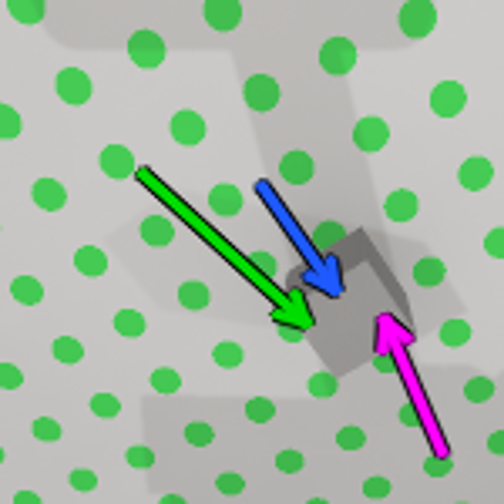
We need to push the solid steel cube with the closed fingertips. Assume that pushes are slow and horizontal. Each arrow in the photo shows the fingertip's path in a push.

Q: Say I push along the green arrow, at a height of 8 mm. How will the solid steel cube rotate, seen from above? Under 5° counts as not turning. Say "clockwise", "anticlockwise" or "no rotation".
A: anticlockwise
